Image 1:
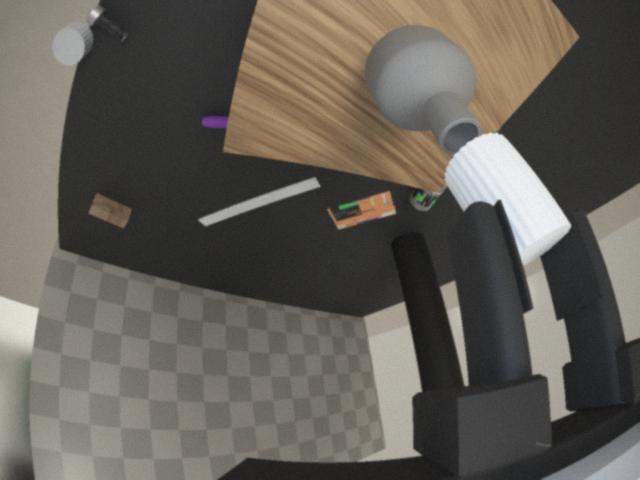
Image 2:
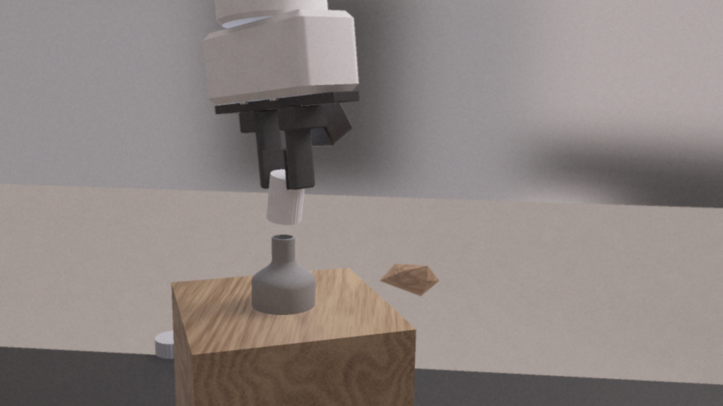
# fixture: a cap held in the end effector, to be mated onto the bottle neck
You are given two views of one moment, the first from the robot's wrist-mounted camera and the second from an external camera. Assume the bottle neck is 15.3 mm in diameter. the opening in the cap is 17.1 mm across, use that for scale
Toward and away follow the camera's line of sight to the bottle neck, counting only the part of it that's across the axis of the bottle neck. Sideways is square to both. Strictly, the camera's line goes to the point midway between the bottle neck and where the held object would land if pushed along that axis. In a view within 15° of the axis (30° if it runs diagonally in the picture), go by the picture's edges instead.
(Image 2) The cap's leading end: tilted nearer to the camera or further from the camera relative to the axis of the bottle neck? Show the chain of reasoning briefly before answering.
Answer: If it were straight, the cap would be seen about 77° from end-on
It's seen about 70° from end-on
Its rear end leans 77 - 70 = 7° nearer to the camera, so its leading end points further from the camera
Answer: further

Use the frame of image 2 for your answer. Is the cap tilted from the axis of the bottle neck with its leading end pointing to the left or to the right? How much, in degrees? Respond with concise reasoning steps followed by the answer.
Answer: Leading end at (283, 218)
10 mm back along its center line: (285, 204)
If it were straight, that would be at (283, 203)
The difference has a component of 1.5 px to the right
At about 1.56 px/mm, that's 1.5 / 1.56 = 1.0 mm
Its rear end leans asin(1.0 / 10) = 6° that way, so its leading end points to the left
Answer: left, 6 degrees

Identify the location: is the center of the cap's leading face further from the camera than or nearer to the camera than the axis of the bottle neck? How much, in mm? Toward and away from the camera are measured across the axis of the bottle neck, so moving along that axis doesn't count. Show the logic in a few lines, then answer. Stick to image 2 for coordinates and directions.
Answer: Image 2: leading end at (283, 218), bottle neck at (283, 236)
Image 1: leading end at (477, 162), bottle neck at (461, 137)
Let g be the gap along the axis, d the offset away from image 2's camera, and s the offset to the right in image 2
s ≈ 0.4 mm
In image 2 it looks 11.7 mm out along the axis: 0.97 g + 0.25 d = 11.7
In image 1 it looks 8.5 mm out along the axis: 0.76 g - 0.64 d - 0.13 s = 8.5
Solving: g = 11.9 mm, d = 0.7 mm
Answer: further, 0.7 mm

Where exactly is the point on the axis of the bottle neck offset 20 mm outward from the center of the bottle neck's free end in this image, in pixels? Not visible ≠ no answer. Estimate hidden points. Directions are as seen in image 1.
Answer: (489, 185)

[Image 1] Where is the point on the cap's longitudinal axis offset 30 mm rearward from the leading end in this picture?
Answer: (535, 250)

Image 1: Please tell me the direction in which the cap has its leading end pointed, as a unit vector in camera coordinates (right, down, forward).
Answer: [-0.28, -0.83, 0.48]

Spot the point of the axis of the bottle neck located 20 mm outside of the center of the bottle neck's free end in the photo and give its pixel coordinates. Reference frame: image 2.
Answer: (283, 206)

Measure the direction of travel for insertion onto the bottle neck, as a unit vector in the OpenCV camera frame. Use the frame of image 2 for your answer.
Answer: [-0.02, 0.98, 0.21]

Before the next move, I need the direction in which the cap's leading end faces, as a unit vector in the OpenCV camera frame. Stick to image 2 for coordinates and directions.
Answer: [-0.13, 0.94, 0.31]

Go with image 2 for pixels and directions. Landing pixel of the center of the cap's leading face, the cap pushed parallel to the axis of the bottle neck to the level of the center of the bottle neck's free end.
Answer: (283, 236)

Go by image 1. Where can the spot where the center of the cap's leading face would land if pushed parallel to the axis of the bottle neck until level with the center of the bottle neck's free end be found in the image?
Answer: (460, 135)
